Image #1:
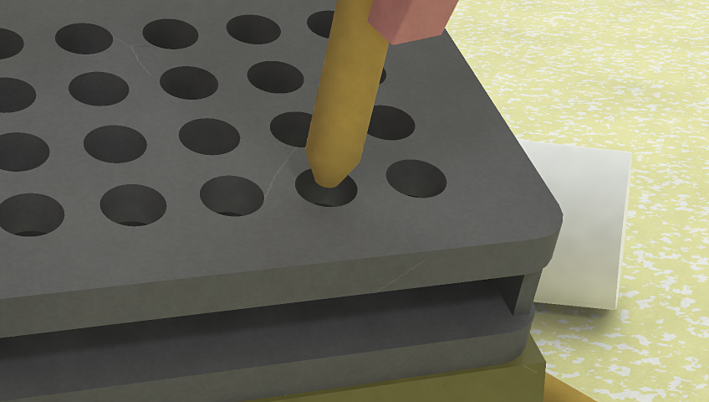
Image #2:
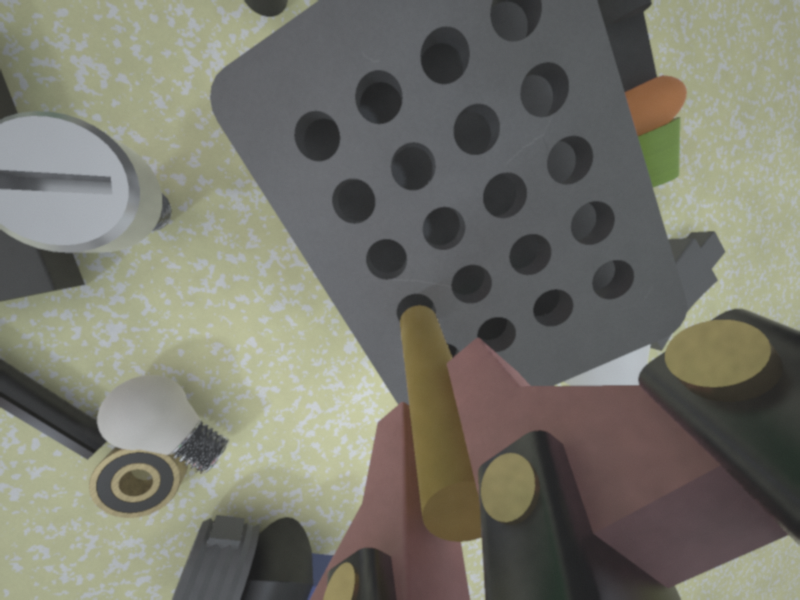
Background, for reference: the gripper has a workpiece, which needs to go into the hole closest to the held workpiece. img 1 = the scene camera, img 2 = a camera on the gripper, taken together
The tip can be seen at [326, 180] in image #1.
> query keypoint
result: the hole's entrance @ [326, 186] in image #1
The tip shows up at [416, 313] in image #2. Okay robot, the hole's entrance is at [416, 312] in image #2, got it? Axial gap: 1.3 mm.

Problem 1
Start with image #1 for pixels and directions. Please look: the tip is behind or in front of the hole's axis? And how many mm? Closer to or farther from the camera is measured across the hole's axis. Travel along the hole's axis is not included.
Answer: 0.0 mm

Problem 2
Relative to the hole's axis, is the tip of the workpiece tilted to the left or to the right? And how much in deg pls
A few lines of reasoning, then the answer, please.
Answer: Tip at [326, 180]
30 mm back along its center line: [366, 7]
If it were straight, that would be at [353, 10]
The difference has a component of 12.6 px to the right
At about 7.22 px/mm, that's 12.6 / 7.22 = 1.7 mm
Its tail end leans asin(1.7 / 30) = 3° that way, so its tip points to the left
Answer: left, 3°

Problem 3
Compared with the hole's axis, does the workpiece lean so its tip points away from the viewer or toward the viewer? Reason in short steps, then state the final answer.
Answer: Tip at [326, 180]
30 mm back along its center line: [366, 7]
If it were straight, that would be at [353, 10]
The difference has a component of 5.6 px away from the viewer
At about 3.72 px/mm, that's 5.6 / 3.72 = 1.5 mm
Its tail end leans asin(1.5 / 30) = 3° that way, so its tip points toward the viewer
Answer: toward
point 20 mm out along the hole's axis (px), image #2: [420, 350]
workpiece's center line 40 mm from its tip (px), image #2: [448, 444]
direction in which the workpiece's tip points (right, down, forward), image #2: [-0.04, -0.35, 0.94]
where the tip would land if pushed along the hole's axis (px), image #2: [416, 312]
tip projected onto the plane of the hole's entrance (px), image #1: [325, 186]
